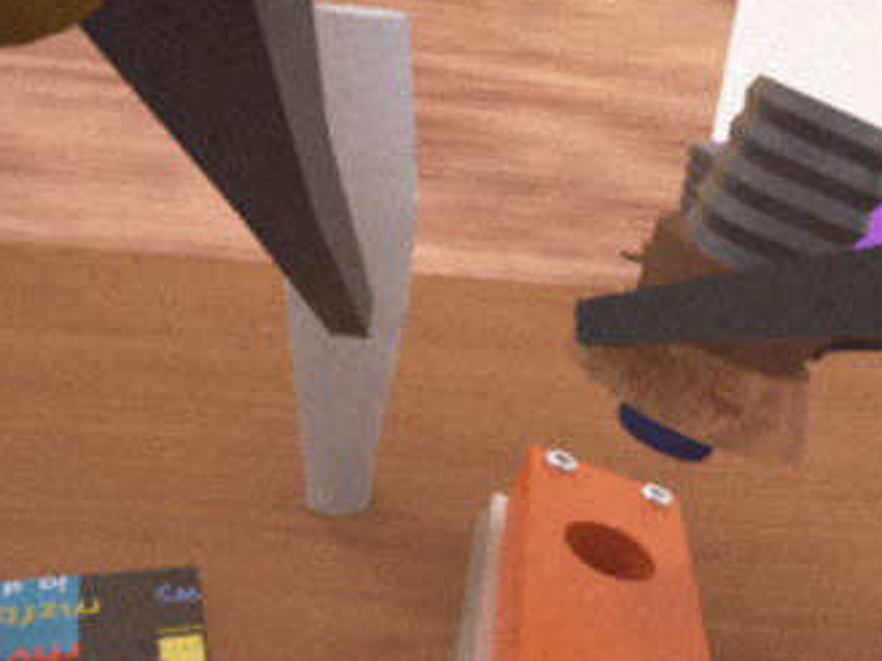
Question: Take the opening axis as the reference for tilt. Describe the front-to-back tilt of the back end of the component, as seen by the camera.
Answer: Leaning away from the camera
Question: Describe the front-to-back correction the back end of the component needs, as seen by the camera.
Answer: Leaning toward the camera
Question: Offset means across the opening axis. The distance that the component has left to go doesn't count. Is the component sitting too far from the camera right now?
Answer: No
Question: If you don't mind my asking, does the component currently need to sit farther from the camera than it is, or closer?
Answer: farther
